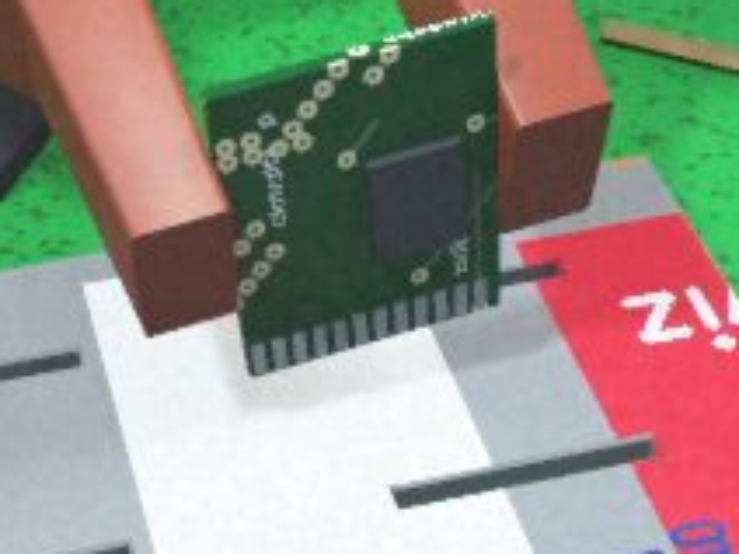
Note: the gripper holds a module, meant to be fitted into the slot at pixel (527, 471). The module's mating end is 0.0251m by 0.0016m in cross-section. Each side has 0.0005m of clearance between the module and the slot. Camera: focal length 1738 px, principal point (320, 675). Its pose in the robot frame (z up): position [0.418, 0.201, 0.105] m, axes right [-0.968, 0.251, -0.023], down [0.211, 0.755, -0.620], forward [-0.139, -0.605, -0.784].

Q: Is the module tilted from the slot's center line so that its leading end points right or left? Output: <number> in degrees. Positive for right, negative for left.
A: 4
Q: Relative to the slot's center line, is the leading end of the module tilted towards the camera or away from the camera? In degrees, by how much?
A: away, 1°
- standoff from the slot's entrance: 7.6 mm
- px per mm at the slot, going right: 10.6
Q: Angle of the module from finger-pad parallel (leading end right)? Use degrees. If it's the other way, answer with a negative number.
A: 0
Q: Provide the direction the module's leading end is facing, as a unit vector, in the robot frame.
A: [-0.07, 0.00, -1.00]
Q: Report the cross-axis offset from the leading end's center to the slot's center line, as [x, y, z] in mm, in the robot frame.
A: [-11.1, 13.7, 0.0]
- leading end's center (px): (374, 337)
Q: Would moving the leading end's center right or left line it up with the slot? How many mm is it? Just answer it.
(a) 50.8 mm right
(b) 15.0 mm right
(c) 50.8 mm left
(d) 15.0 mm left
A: b
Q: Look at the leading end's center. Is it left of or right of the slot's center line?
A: left
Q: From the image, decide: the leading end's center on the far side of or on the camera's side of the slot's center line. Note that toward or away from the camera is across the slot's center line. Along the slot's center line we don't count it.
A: far side
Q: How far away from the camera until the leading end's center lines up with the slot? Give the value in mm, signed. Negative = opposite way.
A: -9.3
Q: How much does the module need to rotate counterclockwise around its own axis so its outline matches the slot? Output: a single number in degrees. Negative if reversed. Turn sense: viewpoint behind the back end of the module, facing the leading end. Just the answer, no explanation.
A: -4
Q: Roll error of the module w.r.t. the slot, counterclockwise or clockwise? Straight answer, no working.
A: counterclockwise
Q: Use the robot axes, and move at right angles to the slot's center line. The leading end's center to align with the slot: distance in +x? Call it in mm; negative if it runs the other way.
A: -11.1
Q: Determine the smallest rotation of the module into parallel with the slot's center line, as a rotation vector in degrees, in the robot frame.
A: [0, -4, 0]
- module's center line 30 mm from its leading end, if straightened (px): (374, 52)
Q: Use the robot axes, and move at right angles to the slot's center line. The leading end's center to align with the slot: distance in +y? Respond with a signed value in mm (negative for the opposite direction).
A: 13.7
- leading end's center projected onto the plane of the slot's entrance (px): (374, 397)
